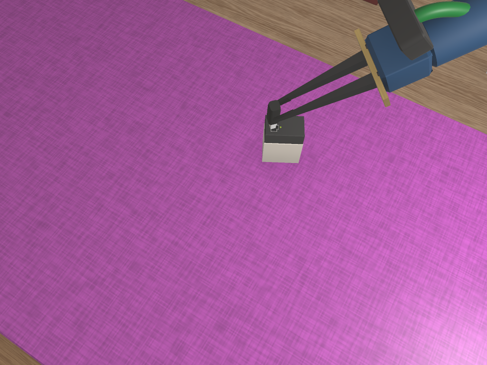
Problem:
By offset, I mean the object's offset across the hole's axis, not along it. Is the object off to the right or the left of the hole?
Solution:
It's off to the left.
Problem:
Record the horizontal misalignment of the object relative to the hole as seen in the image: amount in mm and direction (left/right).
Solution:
2.8 mm left
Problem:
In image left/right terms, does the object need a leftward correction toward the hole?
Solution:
No
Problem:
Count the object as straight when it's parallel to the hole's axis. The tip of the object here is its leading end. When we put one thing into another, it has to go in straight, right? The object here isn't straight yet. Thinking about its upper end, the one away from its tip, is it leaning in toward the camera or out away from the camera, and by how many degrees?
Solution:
In toward the camera, 9 degrees.
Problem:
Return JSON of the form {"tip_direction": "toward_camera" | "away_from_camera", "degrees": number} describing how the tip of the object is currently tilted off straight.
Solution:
{"tip_direction": "away_from_camera", "degrees": 9}
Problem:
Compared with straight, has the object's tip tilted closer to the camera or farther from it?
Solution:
Farther from the camera.
